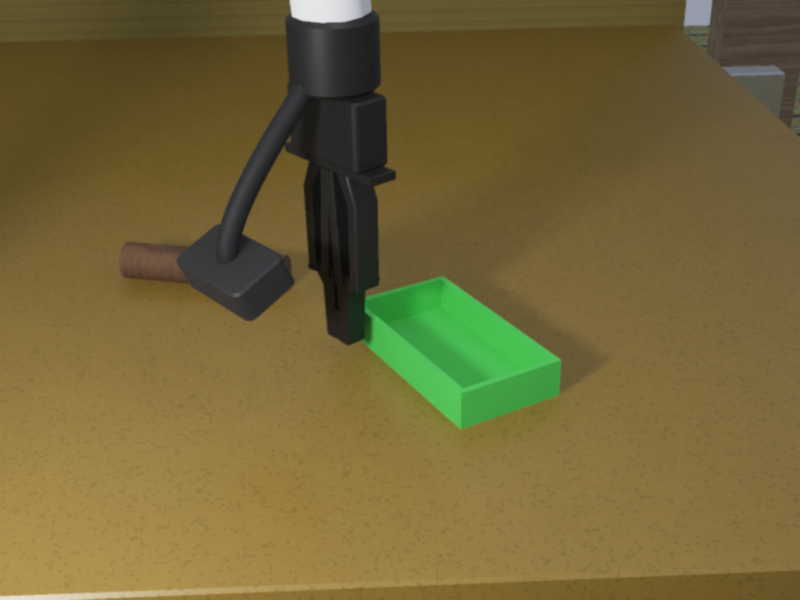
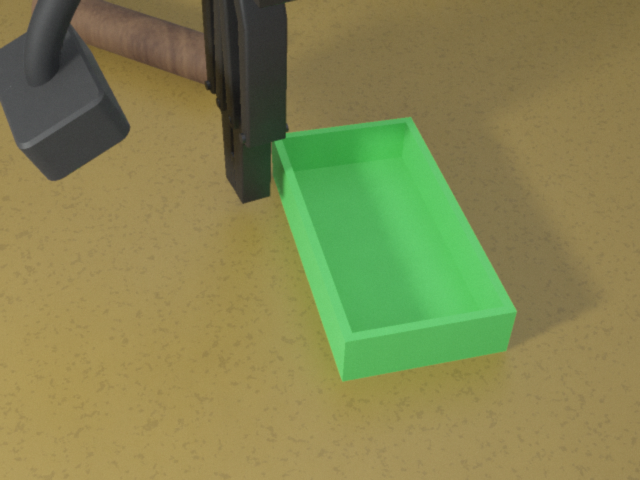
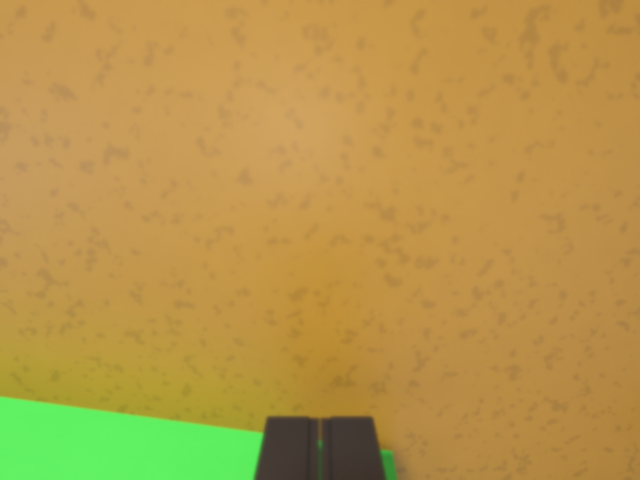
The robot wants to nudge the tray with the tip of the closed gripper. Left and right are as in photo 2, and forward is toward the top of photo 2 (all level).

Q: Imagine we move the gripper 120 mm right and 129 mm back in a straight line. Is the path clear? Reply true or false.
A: false
